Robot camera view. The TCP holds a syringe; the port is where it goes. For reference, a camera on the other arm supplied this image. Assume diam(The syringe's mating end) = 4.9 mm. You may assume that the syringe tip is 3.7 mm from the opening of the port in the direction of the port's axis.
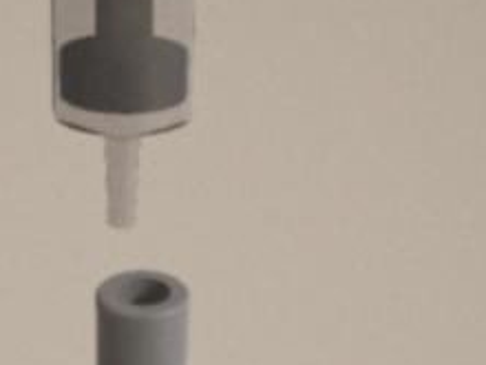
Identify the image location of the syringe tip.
[121, 223]
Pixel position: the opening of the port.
[142, 291]
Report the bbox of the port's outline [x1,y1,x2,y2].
[114, 277, 171, 305]
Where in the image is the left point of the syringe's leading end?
[107, 222]
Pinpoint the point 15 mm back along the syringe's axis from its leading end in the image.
[122, 123]
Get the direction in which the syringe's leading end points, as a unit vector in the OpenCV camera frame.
[-0.01, 0.81, 0.59]
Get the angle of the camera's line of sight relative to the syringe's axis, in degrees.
64
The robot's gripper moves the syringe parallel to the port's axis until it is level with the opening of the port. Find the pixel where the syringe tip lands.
[121, 246]
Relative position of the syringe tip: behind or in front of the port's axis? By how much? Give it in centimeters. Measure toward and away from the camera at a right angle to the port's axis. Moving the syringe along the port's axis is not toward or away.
1.29 cm behind
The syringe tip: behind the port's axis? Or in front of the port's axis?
behind
